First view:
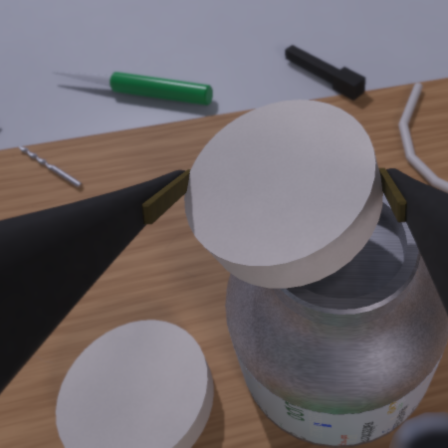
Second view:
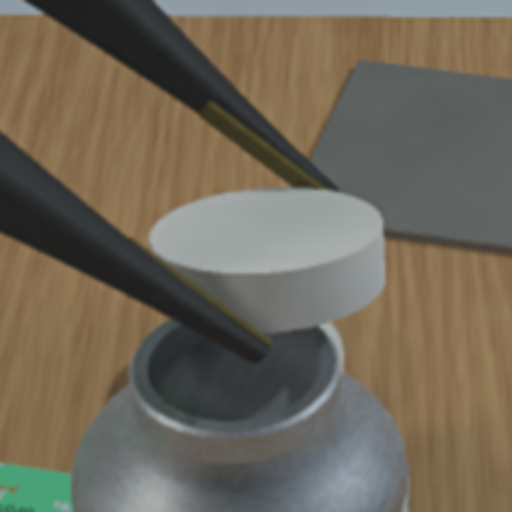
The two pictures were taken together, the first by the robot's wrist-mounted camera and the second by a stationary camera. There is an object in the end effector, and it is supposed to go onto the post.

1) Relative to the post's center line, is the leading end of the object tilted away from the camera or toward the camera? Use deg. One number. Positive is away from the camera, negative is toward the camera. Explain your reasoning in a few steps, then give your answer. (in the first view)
Leading end at [292, 201]
10 mm back along its center line: [282, 184]
If it were straight, that would be at [290, 180]
The difference has a component of 2.6 px toward the camera
At about 2.59 px/mm, that's 2.6 / 2.59 = 1.0 mm
Its rear end leans asin(1.0 / 10) = 6° that way, so its leading end points away from the camera
=> 6
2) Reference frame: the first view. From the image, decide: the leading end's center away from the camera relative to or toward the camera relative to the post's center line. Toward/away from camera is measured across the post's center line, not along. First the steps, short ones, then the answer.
The first view: leading end at [292, 201], post at [341, 238]
The second view: leading end at [270, 286], post at [234, 363]
Let g be the gap along the axis, d the offset away from the first view's camera, and s the offset to the right in the first view
s ≈ -15.3 mm
In the first view it looks 10.6 mm out along the axis: 0.56 g + 0.82 d + 0.07 s = 10.6
In the second view it looks 18.4 mm out along the axis: 0.77 g - 0.2 d - 0.61 s = 18.4
Solving: g = 13.1 mm, d = 5.3 mm
=> away
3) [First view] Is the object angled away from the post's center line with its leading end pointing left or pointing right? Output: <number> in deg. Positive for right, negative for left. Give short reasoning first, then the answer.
Leading end at [292, 201]
10 mm back along its center line: [282, 184]
If it were straight, that would be at [290, 180]
The difference has a component of 8.1 px left
At about 3.42 px/mm, that's 8.1 / 3.42 = 2.4 mm
Its rear end leans asin(2.4 / 10) = 14° that way, so its leading end points right
=> 14
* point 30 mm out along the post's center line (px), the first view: [344, 177]
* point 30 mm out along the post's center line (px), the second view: [229, 265]
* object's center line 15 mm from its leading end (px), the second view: [266, 229]
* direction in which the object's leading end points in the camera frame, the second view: [0.03, 0.94, 0.33]
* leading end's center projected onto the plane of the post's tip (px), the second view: [272, 328]
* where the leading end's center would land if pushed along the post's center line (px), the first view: [294, 226]
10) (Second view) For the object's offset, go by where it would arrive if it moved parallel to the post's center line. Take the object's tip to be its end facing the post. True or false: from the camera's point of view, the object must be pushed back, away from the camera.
False
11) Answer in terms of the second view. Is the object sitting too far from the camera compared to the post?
Yes
